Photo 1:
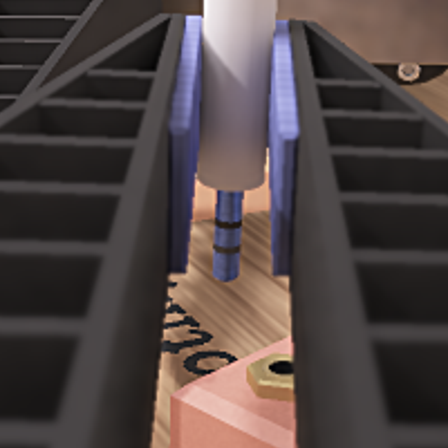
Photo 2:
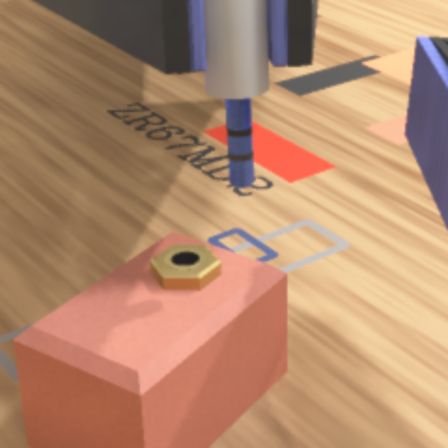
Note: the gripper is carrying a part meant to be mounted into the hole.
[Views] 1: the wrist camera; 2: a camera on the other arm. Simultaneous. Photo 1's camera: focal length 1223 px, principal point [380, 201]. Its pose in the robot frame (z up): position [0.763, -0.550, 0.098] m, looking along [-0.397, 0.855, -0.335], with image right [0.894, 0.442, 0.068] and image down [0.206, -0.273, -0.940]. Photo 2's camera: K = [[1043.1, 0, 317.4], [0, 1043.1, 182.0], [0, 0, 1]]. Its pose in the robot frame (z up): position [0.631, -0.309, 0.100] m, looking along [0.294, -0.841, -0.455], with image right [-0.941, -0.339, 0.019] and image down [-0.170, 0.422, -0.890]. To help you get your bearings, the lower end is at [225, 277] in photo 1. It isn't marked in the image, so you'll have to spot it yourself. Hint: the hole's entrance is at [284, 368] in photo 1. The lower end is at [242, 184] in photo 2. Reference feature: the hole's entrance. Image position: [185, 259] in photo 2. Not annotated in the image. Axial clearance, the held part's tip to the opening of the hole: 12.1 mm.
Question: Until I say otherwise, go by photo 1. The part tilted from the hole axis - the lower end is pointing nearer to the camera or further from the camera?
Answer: Further
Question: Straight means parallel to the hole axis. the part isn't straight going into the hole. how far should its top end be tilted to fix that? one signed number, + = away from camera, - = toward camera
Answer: +4°
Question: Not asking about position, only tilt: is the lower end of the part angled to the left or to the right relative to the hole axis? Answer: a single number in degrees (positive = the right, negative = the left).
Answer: -1
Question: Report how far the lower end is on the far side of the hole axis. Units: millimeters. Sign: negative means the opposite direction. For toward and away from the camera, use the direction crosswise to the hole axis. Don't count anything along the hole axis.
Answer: 1.6
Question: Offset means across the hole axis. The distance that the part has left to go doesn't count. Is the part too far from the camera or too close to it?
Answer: Too far from the camera, by 1.6 mm.
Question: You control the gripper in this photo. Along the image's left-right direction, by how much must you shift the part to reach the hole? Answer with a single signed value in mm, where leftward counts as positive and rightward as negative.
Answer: -8.2 mm
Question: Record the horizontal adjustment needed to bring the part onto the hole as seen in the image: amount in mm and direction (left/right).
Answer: 8.2 mm right
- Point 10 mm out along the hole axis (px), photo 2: [182, 197]
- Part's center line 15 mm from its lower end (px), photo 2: [237, 81]
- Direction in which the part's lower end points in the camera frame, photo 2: [0.02, 0.91, 0.41]
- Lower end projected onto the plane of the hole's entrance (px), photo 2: [243, 260]
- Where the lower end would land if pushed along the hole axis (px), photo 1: [223, 360]
